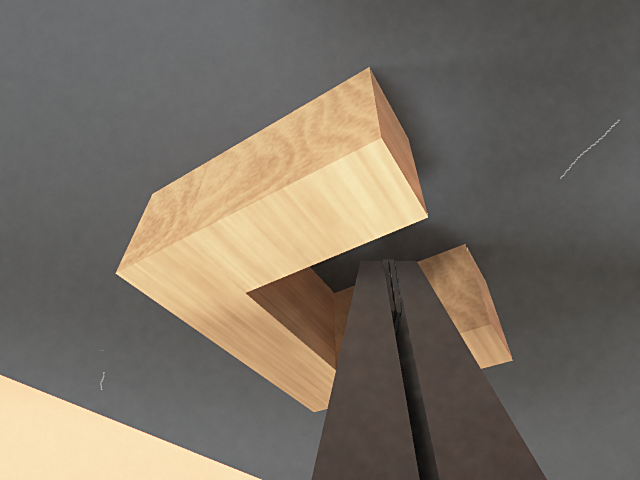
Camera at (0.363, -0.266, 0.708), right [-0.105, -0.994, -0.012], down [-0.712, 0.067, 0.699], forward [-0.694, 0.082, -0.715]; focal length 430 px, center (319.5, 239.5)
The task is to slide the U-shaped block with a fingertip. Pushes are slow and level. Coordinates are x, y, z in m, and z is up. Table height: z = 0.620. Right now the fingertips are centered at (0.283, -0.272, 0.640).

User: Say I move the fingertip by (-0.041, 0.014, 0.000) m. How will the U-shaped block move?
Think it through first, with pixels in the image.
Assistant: The push goes from (385, 276) to (339, 366).
In the image, it goes mostly down.
The center of mass is at (318, 285). Projected to the push's height, it's at (318, 303).
The push's line passes right of the center of mass.
Pushing down, right of the center of mass, turns it clockwise.
Answer: It slides, and turns clockwise by about 25° (seen from above).

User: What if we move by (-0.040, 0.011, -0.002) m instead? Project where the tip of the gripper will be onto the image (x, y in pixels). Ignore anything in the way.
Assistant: (348, 358)
